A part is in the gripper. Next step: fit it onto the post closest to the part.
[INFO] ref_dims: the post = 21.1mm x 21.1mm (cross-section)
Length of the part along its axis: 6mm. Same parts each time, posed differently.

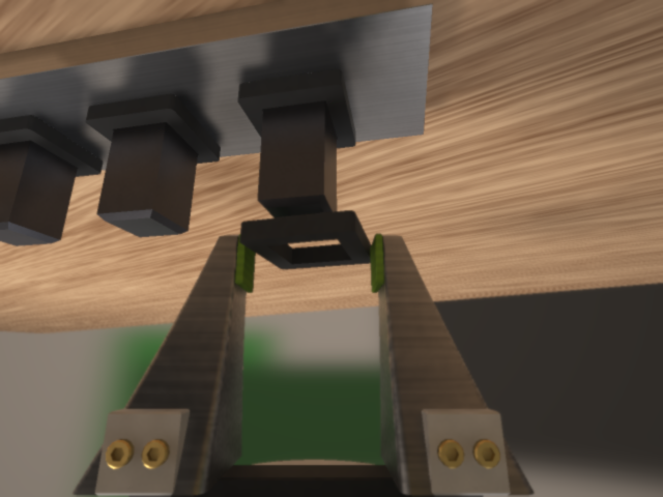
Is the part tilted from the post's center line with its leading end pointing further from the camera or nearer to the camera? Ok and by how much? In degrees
further, 1°

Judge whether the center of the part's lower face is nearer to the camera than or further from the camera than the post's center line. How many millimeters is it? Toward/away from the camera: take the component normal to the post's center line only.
further, 1.1 mm

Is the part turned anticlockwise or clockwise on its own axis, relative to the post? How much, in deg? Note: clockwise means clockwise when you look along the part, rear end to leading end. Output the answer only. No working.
anticlockwise, 3°

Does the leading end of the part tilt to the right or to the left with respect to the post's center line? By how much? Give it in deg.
0°

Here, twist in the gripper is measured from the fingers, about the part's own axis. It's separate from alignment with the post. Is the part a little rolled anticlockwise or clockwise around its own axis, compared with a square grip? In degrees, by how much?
anticlockwise, 14°
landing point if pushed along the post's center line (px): (312,218)
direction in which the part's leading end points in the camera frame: [0.00, -0.95, 0.31]

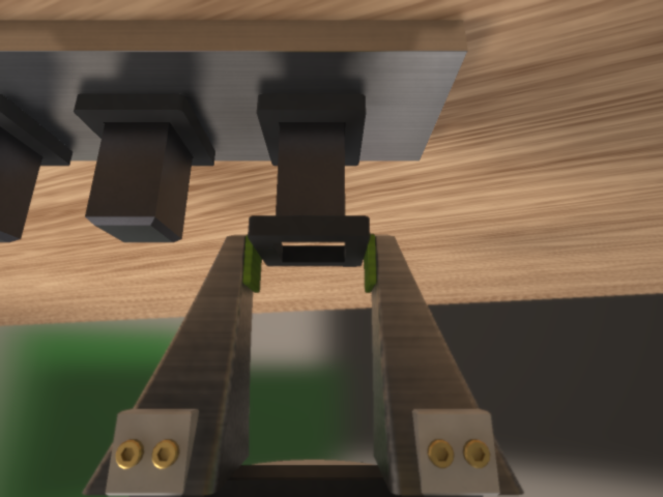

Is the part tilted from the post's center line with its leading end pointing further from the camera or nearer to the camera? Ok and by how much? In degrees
0°

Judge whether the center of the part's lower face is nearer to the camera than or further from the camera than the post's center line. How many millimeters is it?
0.0 mm

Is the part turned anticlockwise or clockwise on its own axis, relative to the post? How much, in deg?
0°

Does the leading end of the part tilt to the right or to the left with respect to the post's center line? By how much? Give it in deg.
0°

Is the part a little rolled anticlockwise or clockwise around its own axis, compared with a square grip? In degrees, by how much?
0°
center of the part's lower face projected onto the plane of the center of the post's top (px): (312,234)
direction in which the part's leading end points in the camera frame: [0.00, -0.95, 0.30]

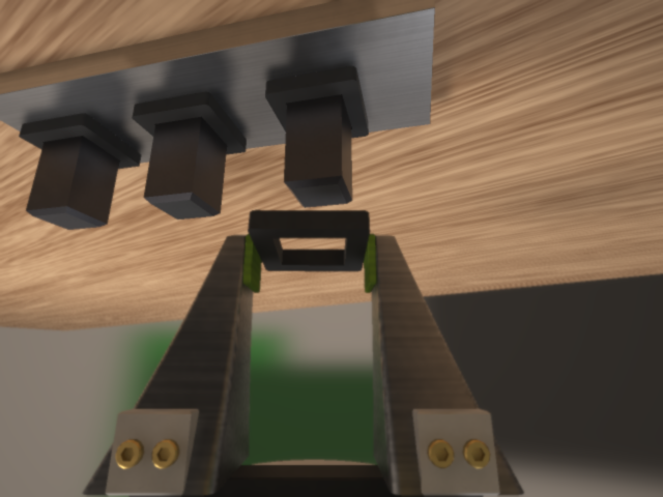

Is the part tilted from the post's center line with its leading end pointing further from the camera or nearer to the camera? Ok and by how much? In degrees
further, 6°

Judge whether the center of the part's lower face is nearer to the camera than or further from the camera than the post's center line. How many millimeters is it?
nearer, 11.4 mm

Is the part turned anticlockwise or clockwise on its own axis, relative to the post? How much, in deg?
clockwise, 13°

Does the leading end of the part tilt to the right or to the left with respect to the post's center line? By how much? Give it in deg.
0°

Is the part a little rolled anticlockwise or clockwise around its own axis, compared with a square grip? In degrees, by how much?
0°
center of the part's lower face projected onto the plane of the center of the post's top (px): (313,182)
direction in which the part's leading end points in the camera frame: [0.00, -0.92, 0.40]

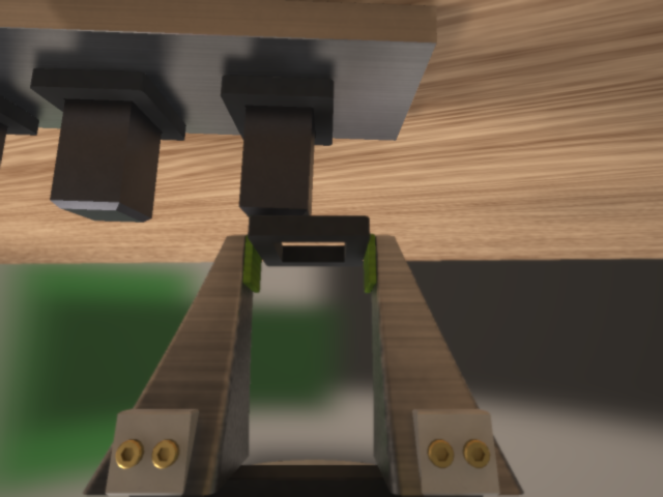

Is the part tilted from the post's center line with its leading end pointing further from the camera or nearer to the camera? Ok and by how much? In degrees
further, 9°

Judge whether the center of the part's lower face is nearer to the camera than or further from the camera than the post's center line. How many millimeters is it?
nearer, 2.6 mm

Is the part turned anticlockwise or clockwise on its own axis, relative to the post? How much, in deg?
anticlockwise, 1°

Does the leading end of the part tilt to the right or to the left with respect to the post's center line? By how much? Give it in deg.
left, 1°

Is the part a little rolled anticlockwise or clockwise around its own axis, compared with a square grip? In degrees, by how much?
0°
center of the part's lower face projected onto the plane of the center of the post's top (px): (312,222)
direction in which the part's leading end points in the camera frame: [0.00, -0.95, 0.30]

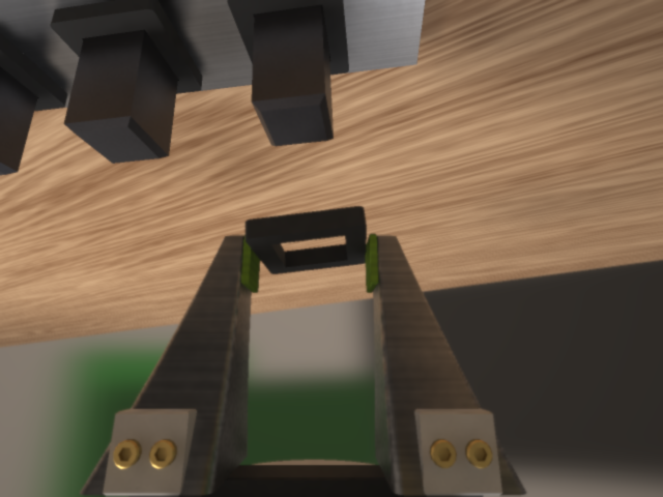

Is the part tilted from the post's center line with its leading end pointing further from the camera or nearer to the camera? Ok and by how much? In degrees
further, 2°

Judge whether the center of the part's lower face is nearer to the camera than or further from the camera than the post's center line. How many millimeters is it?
further, 18.2 mm

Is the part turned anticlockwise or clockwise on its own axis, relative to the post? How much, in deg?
clockwise, 2°

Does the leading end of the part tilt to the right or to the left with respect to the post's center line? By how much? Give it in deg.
left, 3°

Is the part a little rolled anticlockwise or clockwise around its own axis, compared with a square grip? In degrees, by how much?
anticlockwise, 4°
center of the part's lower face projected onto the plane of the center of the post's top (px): (309,160)
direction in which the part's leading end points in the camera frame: [-0.10, -0.93, 0.36]

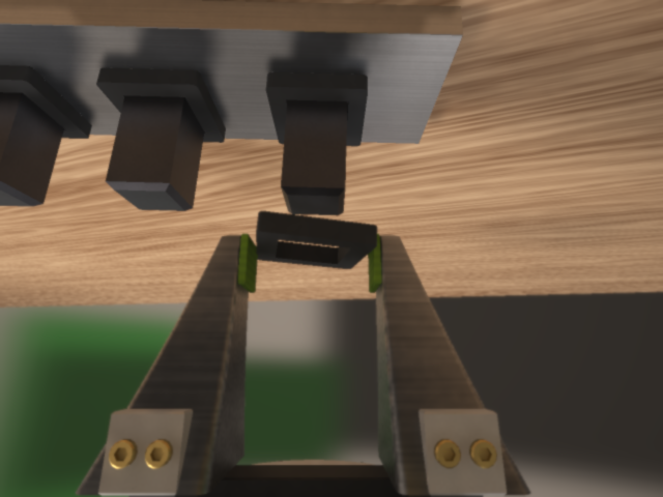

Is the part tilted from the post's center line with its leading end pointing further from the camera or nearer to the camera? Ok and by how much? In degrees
nearer, 1°

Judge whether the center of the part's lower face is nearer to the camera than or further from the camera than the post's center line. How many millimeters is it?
nearer, 5.5 mm

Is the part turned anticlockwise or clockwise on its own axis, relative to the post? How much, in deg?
clockwise, 11°

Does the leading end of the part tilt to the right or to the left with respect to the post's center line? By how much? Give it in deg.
right, 2°

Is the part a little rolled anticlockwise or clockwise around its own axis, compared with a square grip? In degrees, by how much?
clockwise, 10°
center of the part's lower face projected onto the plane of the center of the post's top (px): (313,199)
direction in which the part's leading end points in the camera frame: [0.06, -0.96, 0.27]

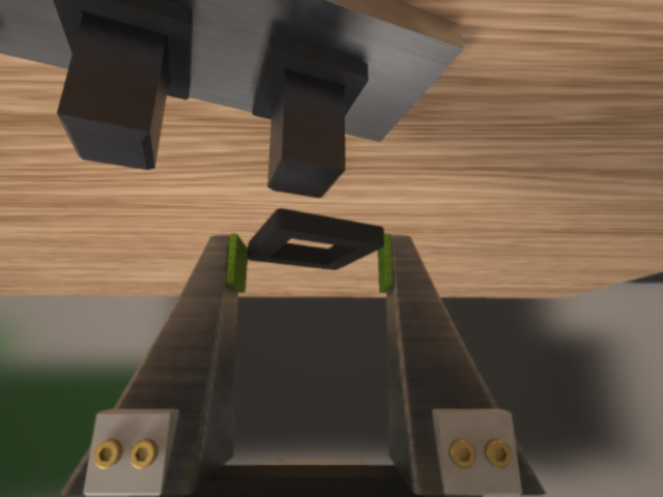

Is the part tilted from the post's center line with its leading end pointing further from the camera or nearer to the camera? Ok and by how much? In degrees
0°

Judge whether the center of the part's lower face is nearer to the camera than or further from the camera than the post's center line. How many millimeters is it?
further, 1.2 mm

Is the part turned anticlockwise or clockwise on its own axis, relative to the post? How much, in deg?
clockwise, 5°

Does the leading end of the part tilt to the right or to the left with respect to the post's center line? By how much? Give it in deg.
0°

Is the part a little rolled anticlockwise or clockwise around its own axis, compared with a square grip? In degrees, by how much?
clockwise, 26°
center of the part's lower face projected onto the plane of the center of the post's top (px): (312,186)
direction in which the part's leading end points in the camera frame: [0.00, -0.95, 0.30]

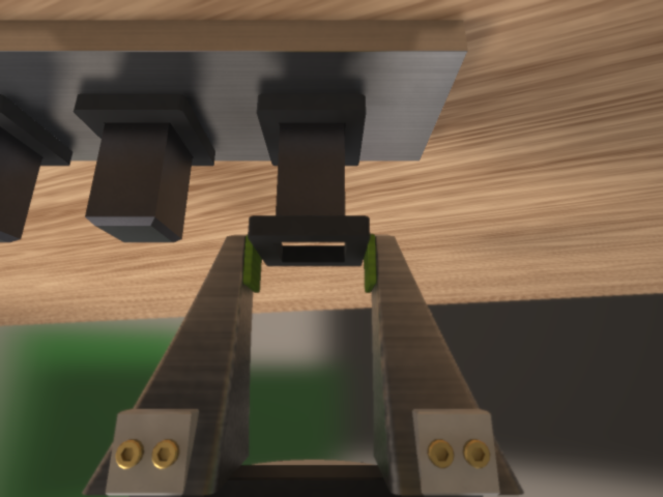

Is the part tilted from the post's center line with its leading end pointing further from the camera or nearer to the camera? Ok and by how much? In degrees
0°

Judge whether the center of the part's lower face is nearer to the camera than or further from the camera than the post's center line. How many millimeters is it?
0.0 mm

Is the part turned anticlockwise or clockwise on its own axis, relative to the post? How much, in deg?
0°

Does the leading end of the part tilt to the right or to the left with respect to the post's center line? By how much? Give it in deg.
0°

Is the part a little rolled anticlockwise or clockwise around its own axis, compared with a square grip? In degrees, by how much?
0°
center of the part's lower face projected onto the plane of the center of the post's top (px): (312,234)
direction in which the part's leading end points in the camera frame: [0.00, -0.95, 0.30]
